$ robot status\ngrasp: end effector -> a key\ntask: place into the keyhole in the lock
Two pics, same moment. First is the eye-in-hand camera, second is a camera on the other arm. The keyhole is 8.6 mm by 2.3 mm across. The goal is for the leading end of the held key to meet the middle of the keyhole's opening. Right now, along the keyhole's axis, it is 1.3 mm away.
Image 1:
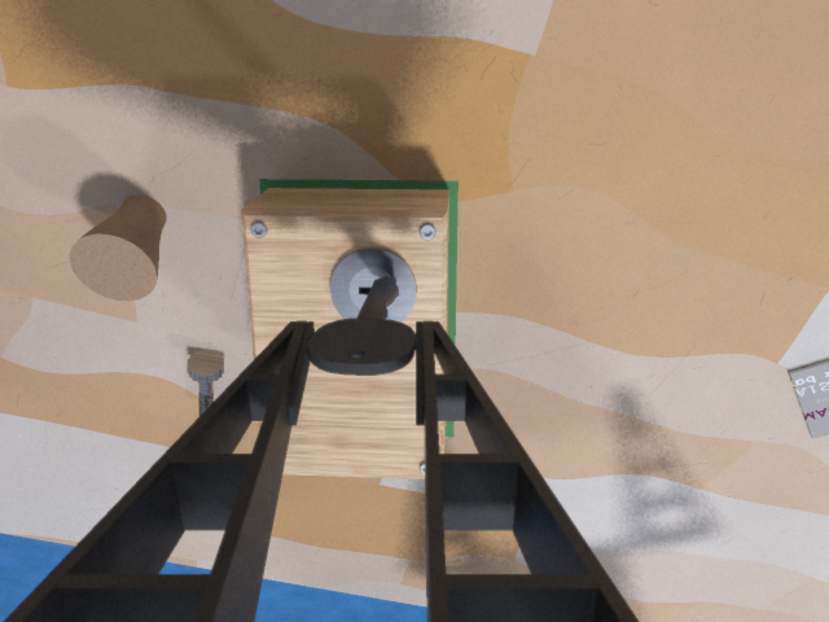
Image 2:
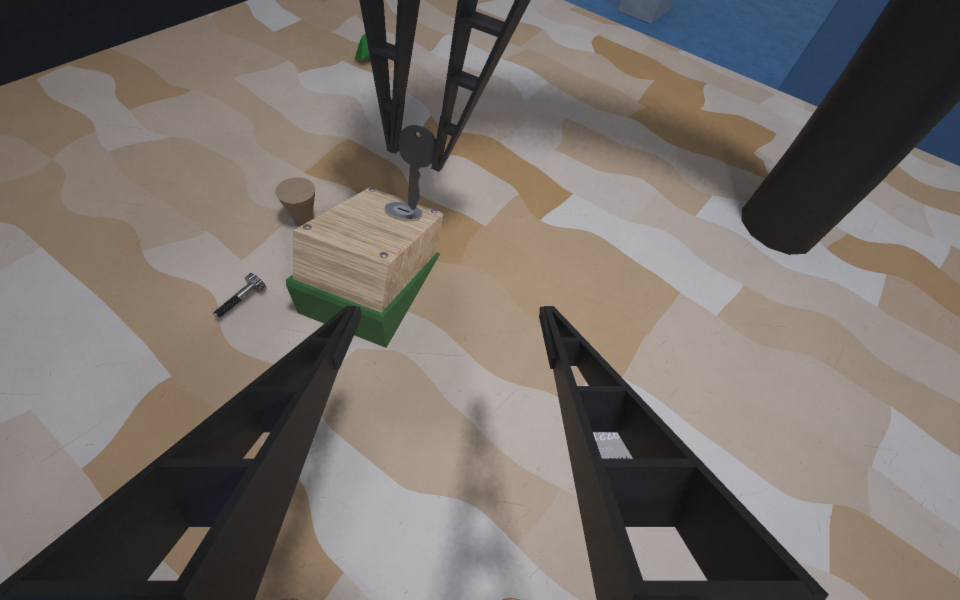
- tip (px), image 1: (390,279)
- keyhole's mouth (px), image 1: (373,290)
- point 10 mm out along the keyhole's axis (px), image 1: (369,302)
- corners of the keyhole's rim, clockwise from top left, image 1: (358,286), (387,287), (387,294), (358,294)
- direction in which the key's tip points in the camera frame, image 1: [0.12, -0.40, 0.91]
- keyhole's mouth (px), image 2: (403,210)
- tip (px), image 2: (413,209)
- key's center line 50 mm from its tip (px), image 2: (418,135)
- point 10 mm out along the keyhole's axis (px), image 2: (405,196)
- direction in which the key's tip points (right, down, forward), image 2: [-0.15, 0.79, 0.59]
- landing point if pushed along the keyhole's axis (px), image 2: (413,210)
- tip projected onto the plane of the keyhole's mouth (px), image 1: (391,278)
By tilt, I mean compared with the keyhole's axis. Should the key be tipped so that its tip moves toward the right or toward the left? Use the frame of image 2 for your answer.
Its tip should move toward the left.
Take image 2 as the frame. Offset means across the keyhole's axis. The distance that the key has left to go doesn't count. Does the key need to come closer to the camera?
Yes.
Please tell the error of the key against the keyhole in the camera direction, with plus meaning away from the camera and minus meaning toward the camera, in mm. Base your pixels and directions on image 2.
+1.8 mm
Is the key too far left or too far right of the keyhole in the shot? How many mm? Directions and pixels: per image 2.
Right, 6.4 mm
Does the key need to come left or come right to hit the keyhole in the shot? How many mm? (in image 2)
Left, 6.4 mm
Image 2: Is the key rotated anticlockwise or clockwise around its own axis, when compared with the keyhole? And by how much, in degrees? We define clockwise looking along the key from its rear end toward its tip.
0 degrees
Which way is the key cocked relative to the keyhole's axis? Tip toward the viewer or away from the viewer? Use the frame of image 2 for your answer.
away
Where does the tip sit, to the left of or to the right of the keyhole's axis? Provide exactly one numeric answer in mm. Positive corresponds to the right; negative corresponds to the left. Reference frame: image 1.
3.8
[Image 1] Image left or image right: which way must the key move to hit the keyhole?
Image left
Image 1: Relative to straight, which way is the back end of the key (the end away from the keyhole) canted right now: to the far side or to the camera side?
Far side
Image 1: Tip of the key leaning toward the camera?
Yes
